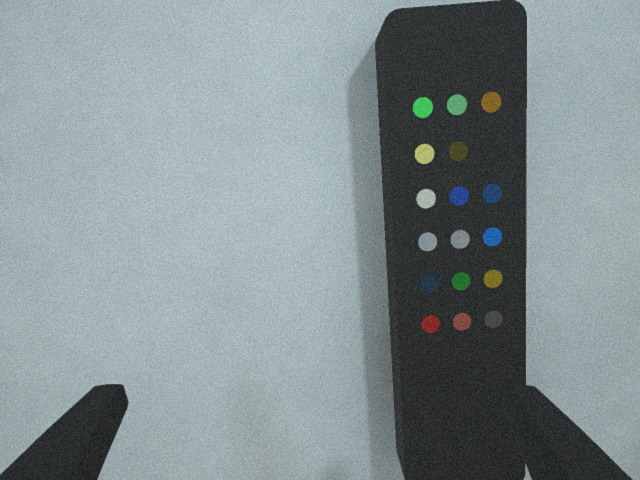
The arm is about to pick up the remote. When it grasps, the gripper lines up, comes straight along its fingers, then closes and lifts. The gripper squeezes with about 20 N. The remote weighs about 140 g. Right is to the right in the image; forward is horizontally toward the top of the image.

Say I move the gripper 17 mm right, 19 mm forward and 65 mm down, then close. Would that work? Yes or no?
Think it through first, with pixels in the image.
Open fingertips: (238, 264) and (479, 265)
Their height above the table: 10 mm
Way in: a finger hits the remote at (498, 290).
Answer: No
